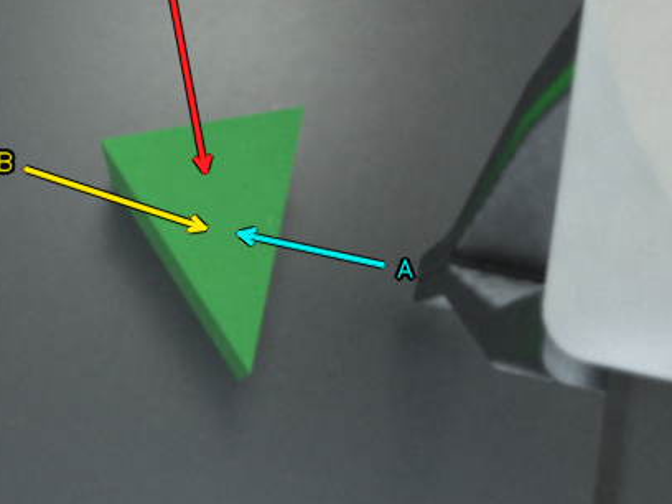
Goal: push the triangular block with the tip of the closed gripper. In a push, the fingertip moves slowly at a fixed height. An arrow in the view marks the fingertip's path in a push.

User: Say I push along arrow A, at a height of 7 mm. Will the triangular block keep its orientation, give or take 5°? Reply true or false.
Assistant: true
